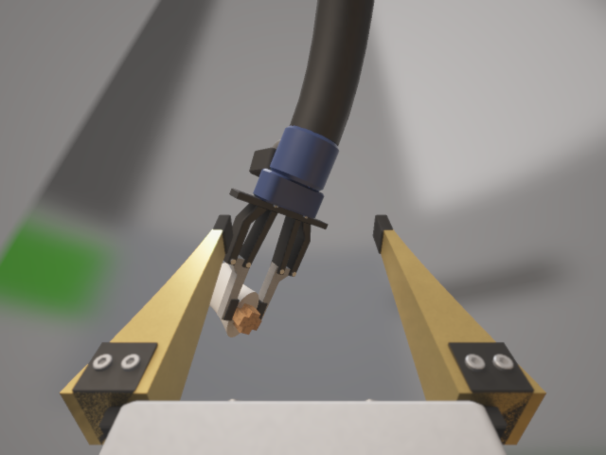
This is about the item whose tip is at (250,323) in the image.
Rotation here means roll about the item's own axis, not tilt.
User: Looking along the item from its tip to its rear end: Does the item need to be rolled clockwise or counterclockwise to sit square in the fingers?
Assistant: Counterclockwise
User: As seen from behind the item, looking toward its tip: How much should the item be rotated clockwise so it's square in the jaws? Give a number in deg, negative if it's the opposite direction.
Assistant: +9
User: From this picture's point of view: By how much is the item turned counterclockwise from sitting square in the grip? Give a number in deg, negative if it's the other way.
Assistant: -9
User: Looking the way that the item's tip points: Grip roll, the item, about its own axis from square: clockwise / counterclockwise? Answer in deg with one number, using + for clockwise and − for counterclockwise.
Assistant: -9
